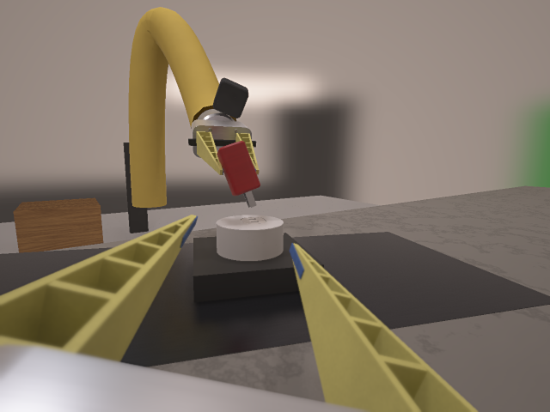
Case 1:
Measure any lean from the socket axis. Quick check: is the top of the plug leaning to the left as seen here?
Yes.
